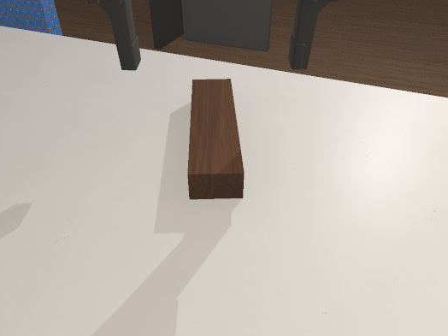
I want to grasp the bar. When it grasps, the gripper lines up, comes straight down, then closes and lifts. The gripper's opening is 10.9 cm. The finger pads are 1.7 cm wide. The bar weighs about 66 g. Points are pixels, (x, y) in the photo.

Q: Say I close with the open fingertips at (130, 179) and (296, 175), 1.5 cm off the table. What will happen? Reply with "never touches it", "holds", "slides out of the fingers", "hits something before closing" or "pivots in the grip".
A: holds
